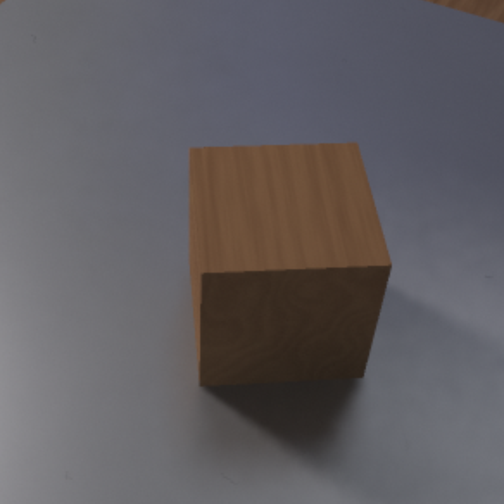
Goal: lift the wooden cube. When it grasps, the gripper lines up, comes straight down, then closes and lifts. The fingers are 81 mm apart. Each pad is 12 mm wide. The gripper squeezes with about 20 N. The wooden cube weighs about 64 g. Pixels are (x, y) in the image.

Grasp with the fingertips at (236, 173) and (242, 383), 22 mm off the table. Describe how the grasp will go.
It's held firmly, and lifts cleanly.
